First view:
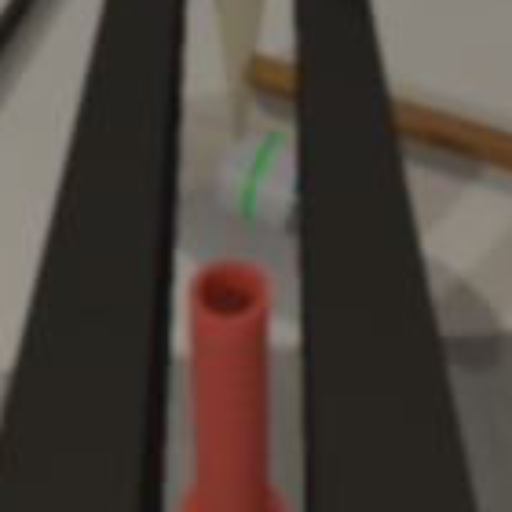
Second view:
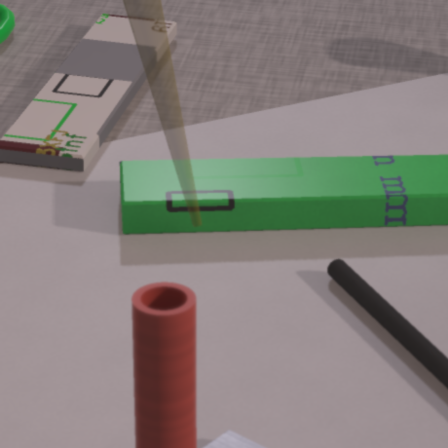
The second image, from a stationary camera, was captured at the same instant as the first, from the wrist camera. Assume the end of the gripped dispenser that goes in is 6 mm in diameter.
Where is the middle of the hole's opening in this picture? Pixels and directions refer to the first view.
(228, 291)

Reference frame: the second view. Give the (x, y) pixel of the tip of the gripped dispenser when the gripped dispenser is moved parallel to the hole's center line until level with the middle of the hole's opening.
(197, 323)

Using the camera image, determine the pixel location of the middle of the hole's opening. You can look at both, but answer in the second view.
(164, 298)

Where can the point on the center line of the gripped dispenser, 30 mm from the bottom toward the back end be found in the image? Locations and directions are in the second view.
(145, 12)

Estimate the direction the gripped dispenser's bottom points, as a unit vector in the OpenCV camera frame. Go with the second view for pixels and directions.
[0.18, 0.93, 0.32]

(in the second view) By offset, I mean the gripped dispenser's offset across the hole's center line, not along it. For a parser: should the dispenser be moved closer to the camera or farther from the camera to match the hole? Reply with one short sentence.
It should be moved farther from the camera.

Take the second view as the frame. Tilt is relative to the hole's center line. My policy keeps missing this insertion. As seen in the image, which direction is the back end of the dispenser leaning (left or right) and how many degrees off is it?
Left, 13 degrees

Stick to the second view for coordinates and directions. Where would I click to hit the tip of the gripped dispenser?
(197, 225)

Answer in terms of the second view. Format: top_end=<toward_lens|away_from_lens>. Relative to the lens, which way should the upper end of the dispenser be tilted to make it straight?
top_end=toward_lens

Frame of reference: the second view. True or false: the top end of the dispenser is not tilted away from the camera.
False

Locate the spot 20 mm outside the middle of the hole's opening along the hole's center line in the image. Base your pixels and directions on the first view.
(226, 167)

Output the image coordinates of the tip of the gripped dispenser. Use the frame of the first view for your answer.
(238, 137)

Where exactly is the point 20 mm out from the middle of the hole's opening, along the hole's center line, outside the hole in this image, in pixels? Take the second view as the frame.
(162, 176)

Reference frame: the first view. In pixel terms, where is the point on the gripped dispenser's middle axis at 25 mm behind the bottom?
(239, 25)

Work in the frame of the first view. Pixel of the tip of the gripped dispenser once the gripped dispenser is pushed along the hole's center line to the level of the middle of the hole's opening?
(239, 234)

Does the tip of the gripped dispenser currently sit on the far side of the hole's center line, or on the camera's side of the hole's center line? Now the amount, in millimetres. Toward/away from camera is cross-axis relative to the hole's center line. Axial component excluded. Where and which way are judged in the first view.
Far side, 8.3 mm

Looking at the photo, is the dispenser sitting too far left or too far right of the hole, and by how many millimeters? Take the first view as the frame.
Too far right, 1.3 mm

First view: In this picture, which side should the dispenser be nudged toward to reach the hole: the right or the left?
It should be nudged toward the left.
